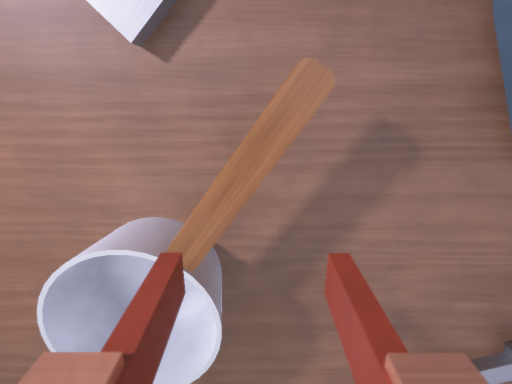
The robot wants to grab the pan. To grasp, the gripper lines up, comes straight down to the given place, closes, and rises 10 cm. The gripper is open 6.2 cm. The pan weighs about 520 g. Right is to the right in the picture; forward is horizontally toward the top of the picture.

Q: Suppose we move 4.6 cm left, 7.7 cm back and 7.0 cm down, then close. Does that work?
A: Yes.

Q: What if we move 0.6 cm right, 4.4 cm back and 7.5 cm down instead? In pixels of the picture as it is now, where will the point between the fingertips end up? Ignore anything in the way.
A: (263, 263)

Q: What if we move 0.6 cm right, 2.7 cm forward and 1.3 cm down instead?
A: (268, 204)
